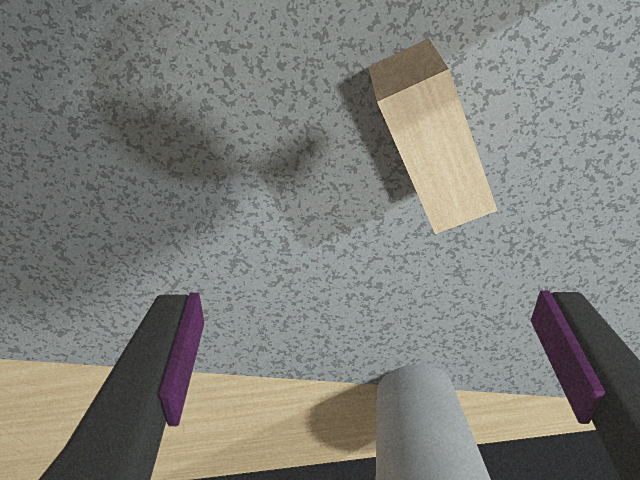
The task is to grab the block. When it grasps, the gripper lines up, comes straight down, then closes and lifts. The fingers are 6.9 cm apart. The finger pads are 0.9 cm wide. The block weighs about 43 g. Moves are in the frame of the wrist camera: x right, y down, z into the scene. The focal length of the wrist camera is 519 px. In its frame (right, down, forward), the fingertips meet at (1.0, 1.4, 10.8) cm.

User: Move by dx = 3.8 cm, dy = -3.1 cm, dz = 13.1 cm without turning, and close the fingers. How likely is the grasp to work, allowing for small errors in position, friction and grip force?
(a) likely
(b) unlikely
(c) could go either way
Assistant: b

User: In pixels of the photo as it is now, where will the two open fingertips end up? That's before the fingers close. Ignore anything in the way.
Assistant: (350, 203) and (500, 202)

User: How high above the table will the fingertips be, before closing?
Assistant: 1.9 cm
